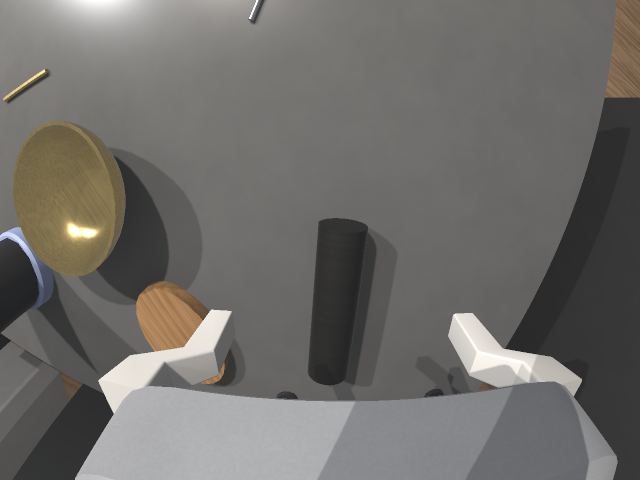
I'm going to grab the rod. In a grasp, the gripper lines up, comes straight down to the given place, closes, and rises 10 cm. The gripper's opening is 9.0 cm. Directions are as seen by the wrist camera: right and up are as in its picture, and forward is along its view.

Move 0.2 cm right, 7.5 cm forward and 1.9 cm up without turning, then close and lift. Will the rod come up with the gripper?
No.

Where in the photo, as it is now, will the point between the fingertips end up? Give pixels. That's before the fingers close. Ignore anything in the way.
[339, 266]

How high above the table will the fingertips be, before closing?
4.2 cm

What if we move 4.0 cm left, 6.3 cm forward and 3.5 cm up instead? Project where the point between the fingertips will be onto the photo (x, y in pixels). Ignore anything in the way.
[268, 240]

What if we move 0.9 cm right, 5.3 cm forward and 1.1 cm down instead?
[354, 321]
